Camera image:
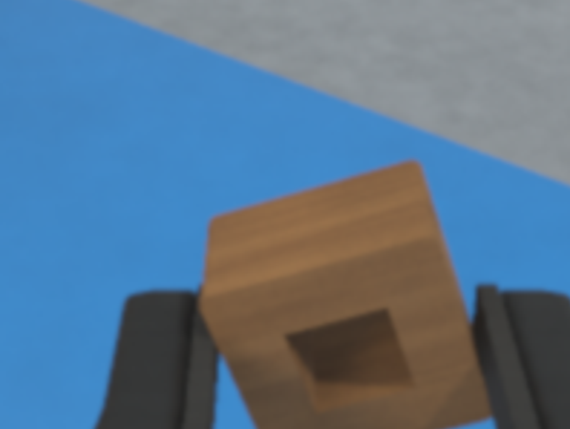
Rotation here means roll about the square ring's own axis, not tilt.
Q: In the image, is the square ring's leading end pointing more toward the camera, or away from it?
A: Away
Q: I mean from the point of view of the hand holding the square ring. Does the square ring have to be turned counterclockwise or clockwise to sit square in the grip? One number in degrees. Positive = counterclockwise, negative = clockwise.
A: -19
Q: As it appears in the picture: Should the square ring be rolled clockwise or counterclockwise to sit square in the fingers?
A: Clockwise
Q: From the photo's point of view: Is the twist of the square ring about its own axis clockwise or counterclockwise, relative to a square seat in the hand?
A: Counterclockwise
